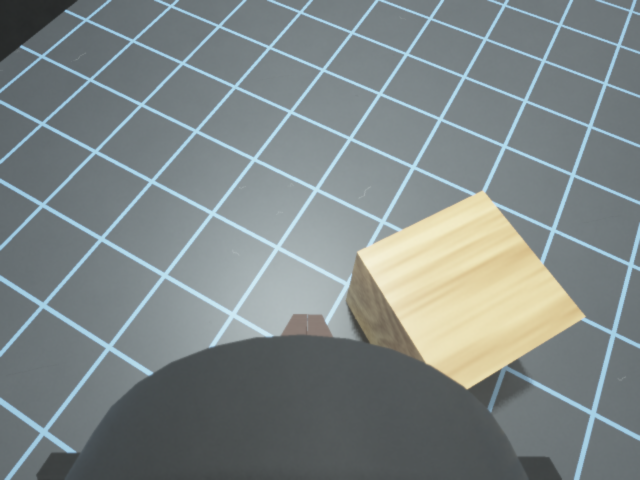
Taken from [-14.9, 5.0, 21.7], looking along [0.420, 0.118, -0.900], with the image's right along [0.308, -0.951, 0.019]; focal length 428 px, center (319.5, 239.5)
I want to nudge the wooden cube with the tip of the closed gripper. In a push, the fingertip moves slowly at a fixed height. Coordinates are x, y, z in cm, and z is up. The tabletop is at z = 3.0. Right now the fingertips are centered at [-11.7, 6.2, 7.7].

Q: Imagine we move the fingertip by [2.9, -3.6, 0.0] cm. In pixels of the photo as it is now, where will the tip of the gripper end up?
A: [431, 284]

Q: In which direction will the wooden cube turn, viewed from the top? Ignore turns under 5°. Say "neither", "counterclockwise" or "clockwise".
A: clockwise

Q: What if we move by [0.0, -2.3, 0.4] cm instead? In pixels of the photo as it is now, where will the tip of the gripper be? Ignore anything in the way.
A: [375, 351]

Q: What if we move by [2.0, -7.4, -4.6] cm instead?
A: [488, 367]
